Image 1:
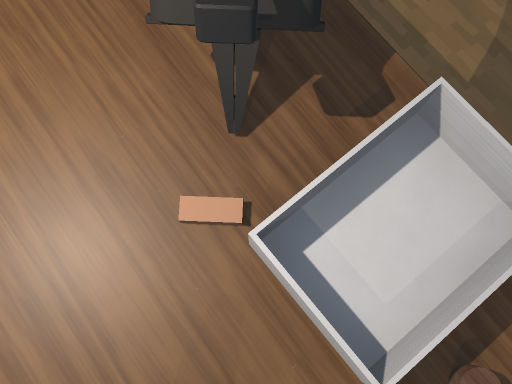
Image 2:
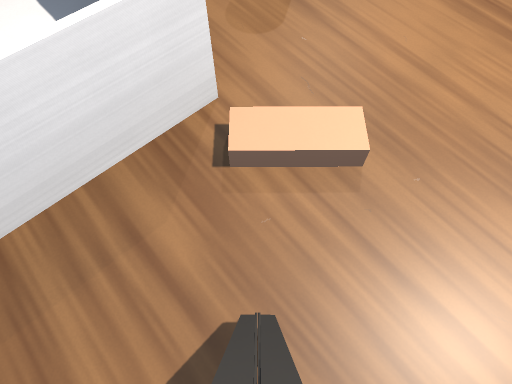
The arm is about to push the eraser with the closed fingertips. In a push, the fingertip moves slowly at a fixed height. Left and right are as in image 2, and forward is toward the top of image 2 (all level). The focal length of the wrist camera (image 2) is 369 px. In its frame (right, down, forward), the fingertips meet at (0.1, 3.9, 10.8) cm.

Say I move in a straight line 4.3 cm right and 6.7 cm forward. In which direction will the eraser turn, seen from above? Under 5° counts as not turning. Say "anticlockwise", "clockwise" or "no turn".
anticlockwise

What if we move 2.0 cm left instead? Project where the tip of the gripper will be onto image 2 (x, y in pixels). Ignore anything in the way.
(189, 325)

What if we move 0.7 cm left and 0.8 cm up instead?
(234, 320)

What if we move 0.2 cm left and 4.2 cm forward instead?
(252, 197)
